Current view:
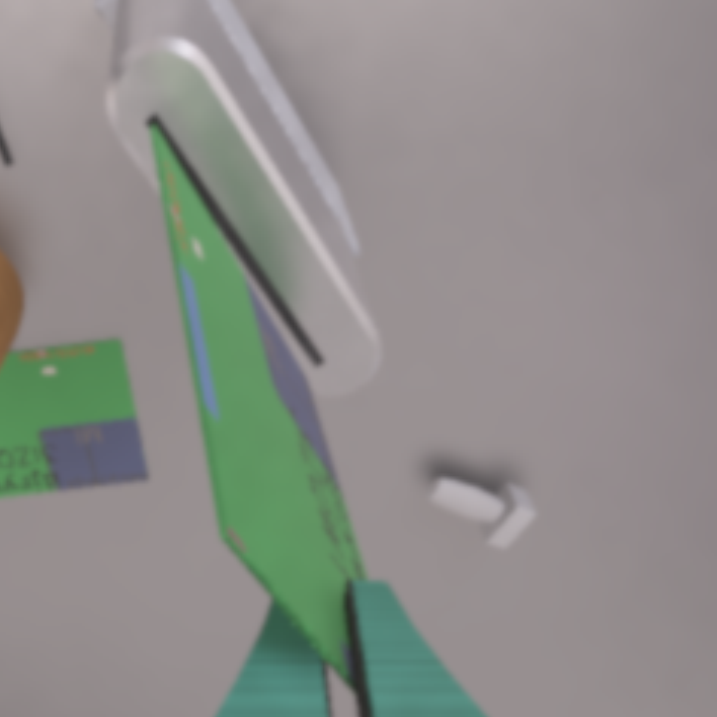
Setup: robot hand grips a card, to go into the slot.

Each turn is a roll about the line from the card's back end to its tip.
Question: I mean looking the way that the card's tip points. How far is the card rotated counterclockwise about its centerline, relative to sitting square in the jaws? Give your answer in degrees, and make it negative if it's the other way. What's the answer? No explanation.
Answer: +29.8
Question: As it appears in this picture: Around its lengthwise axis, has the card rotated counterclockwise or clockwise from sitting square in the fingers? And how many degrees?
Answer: counterclockwise, 29.8°
